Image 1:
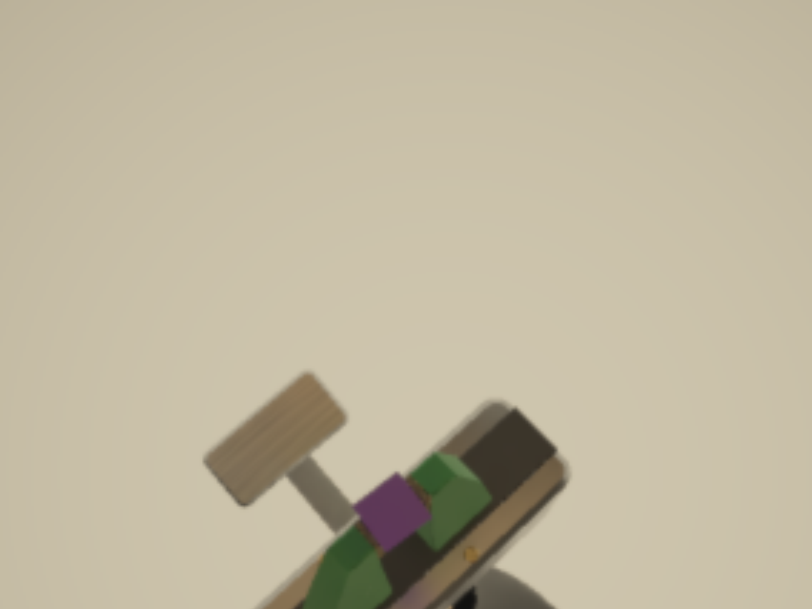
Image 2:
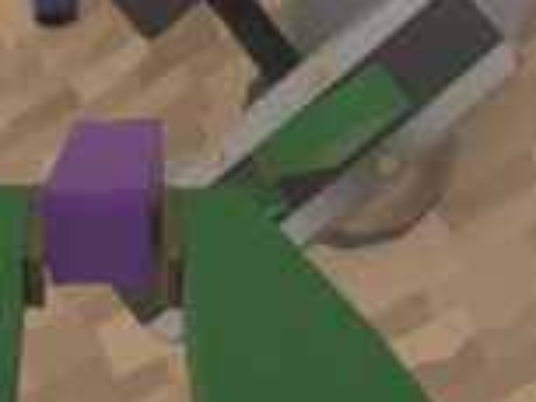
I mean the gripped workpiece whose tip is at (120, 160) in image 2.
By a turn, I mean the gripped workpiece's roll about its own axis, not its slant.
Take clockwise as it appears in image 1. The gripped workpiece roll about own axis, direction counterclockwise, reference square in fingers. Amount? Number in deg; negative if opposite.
-5

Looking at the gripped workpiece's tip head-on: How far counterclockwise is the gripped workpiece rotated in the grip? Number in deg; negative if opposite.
-5
